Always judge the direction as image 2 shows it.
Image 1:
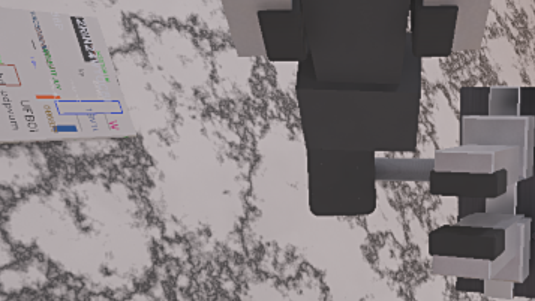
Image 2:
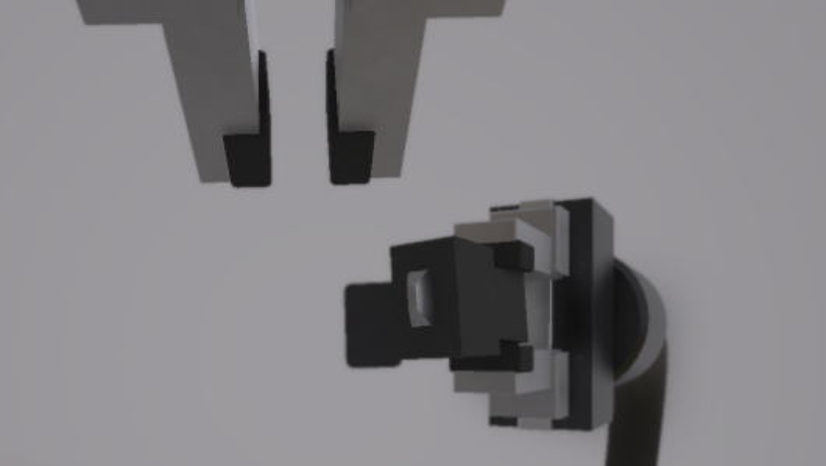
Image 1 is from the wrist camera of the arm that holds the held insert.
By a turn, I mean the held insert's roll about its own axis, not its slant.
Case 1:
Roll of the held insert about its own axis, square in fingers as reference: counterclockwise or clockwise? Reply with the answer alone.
counterclockwise

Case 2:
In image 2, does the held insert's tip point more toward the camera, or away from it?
toward
